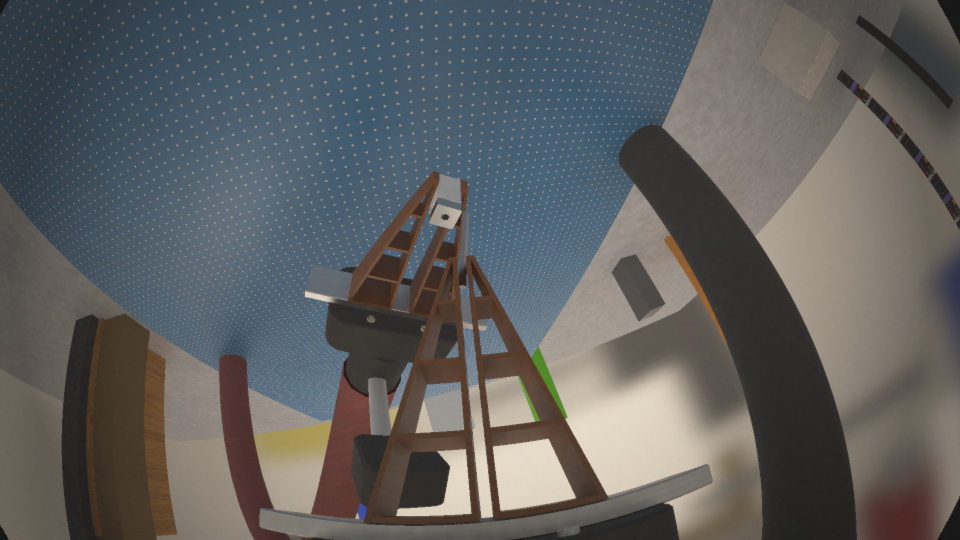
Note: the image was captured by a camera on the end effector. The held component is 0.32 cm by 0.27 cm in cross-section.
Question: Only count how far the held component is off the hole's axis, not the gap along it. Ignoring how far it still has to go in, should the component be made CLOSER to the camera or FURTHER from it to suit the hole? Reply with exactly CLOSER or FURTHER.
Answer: FURTHER
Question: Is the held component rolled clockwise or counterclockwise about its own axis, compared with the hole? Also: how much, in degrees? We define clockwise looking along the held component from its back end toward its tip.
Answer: Unclear from this view: probably between 11° clockwise and 33° counterclockwise. A closer look or another angle would help.
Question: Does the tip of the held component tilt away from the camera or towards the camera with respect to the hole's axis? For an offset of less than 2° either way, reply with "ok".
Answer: towards
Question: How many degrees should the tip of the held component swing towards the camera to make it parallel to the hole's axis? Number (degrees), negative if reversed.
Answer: -6
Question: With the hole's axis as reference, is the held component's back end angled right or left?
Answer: left
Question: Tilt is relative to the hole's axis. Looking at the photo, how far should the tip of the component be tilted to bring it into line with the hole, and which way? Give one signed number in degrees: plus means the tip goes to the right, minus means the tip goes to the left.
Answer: -5°
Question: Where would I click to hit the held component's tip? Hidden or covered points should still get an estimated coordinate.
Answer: [466, 213]
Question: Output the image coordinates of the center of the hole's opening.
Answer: [445, 217]
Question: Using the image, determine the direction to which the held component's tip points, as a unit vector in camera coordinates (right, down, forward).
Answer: [0.03, -0.84, 0.55]
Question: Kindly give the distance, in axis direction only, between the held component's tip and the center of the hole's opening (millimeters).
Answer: 1 mm
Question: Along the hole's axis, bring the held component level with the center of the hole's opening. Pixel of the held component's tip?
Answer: [466, 211]
